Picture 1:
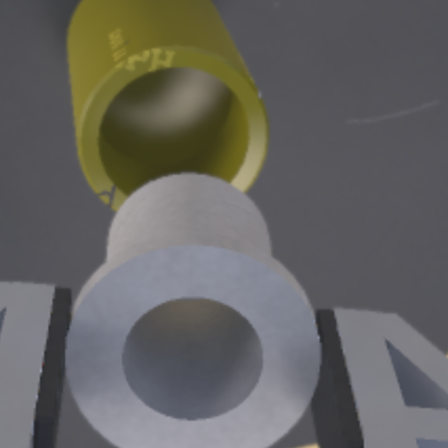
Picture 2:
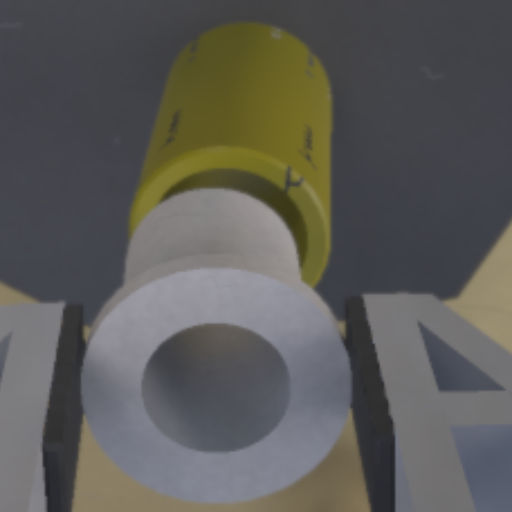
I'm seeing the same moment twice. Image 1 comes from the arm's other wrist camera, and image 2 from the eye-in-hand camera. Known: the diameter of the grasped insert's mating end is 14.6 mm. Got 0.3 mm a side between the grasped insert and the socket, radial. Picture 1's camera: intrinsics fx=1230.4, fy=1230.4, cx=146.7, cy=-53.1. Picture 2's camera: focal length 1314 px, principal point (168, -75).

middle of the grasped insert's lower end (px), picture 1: (188, 247)
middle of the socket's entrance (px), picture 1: (174, 139)
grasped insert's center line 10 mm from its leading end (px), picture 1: (190, 308)
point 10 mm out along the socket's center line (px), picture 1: (187, 181)
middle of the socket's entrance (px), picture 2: (228, 239)
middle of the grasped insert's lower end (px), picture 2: (212, 266)
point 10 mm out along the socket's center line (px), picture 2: (219, 300)
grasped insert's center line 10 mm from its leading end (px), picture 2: (214, 333)
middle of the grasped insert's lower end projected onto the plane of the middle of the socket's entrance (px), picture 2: (223, 191)
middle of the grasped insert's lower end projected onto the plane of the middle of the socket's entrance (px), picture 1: (172, 187)

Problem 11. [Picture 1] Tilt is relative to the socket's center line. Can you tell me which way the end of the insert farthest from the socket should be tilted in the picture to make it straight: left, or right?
Right

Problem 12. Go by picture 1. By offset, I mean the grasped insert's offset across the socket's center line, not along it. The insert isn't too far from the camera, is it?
Yes, it is.

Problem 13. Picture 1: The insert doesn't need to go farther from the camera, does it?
No, it doesn't.
